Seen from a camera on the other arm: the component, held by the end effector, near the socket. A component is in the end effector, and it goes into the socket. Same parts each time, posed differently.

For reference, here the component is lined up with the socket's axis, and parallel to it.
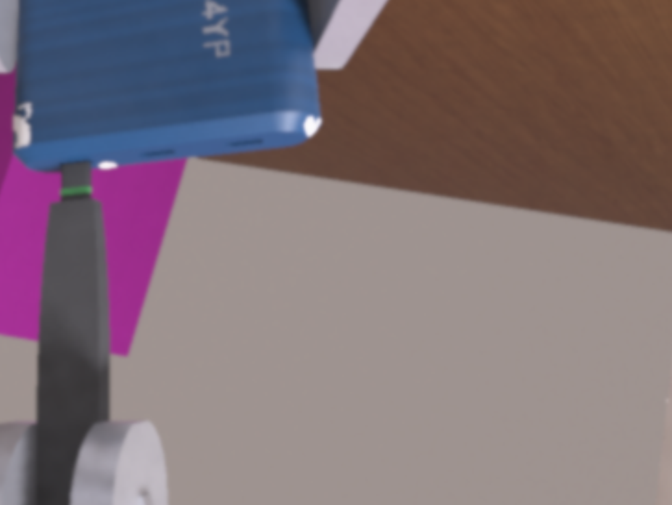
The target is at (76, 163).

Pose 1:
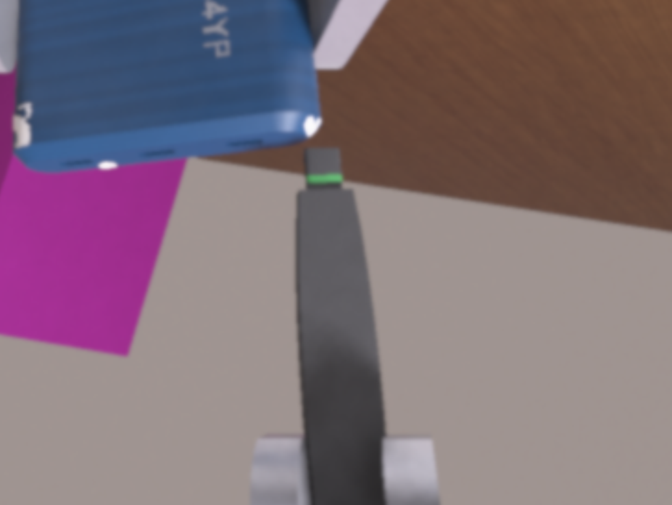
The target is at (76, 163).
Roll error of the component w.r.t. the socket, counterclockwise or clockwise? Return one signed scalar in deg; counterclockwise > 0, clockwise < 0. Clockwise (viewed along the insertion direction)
-16.2
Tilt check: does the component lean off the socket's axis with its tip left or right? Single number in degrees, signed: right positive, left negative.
1.0
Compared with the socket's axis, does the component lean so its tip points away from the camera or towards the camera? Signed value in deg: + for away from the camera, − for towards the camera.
-0.6
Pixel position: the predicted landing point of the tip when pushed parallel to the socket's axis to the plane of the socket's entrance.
(319, 136)
